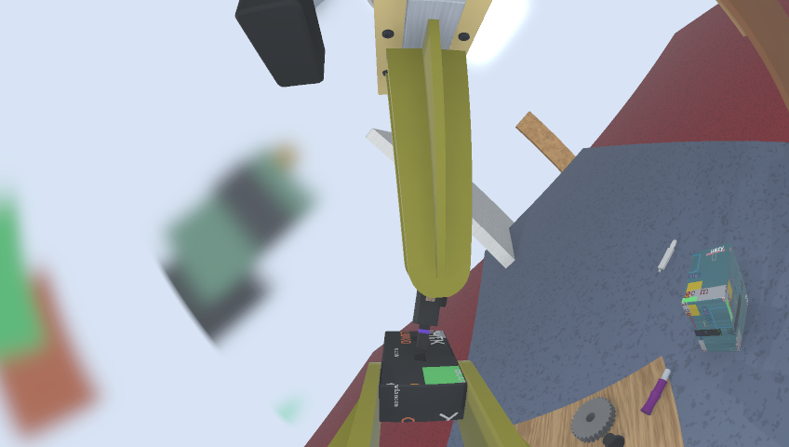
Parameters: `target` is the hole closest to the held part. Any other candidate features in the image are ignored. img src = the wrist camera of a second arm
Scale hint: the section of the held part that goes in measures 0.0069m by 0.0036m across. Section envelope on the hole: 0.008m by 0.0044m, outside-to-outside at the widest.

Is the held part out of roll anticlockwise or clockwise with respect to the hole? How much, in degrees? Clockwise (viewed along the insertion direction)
Hard to tell from this view: somewhere between 3° clockwise and 25° anticlockwise. I'd look again from closer, or from another side.

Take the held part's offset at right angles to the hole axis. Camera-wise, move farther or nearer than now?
Nearer

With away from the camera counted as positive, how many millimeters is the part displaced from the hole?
2.9 mm

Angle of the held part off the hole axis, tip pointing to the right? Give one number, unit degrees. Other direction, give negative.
-7

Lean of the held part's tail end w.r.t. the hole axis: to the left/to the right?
Right

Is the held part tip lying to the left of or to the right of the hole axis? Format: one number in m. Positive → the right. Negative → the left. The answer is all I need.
0.0001

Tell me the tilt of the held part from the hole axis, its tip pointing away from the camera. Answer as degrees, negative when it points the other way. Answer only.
-18

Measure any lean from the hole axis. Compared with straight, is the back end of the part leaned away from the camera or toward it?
Away from the camera
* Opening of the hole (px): (420, 356)
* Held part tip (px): (420, 348)
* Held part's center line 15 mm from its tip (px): (426, 312)
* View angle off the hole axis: 64°
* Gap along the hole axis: 0.0026 m
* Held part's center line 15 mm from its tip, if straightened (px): (421, 313)
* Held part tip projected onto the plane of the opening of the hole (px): (420, 353)
